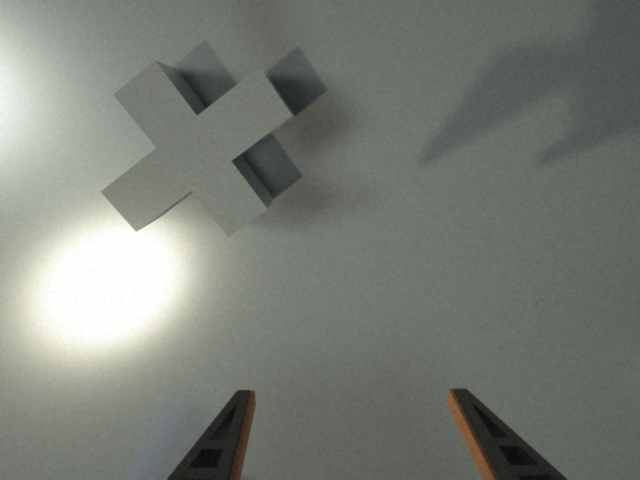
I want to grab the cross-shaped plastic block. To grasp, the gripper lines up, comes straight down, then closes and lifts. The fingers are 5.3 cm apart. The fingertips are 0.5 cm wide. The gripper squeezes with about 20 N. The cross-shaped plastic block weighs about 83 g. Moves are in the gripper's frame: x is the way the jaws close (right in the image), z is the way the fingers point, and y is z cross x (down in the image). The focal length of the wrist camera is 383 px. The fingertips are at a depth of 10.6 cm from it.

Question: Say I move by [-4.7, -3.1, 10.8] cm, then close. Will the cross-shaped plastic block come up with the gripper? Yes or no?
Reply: No

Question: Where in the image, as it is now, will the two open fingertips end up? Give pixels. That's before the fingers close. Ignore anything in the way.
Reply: [192, 205] and [295, 205]

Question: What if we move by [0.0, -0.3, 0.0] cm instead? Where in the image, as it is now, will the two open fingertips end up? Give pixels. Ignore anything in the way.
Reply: [254, 386] and [448, 385]

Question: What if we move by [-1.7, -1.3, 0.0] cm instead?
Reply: [189, 356] and [389, 354]

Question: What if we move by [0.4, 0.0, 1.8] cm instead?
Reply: [275, 358] and [440, 357]
